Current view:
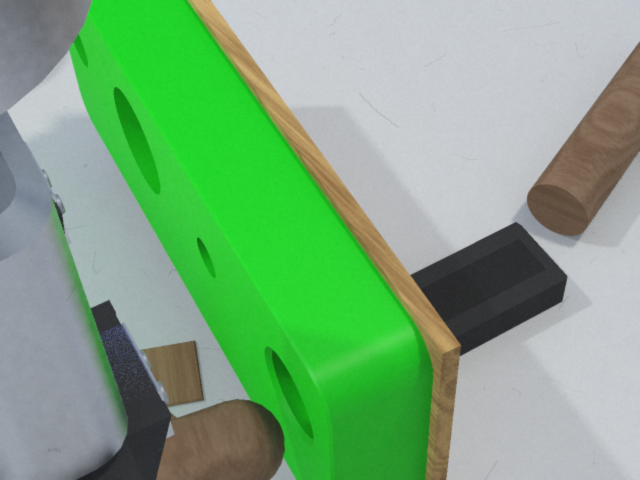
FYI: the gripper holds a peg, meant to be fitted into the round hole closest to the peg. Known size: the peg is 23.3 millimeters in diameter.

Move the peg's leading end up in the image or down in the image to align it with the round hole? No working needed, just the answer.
Up
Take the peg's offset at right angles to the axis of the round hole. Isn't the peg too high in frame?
No
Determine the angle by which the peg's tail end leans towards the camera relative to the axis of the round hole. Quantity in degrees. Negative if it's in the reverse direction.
-4
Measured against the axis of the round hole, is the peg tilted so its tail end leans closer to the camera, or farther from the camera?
Farther
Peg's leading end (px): [281, 430]
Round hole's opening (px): [288, 396]
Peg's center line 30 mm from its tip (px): [168, 470]
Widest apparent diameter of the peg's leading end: 18 px
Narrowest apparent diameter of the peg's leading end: 2 px
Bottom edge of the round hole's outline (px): [309, 441]
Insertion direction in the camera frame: [0.88, -0.38, 0.27]
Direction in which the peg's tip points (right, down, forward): [0.93, -0.30, 0.20]
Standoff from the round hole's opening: 5.0 mm
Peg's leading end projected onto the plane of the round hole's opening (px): [299, 422]
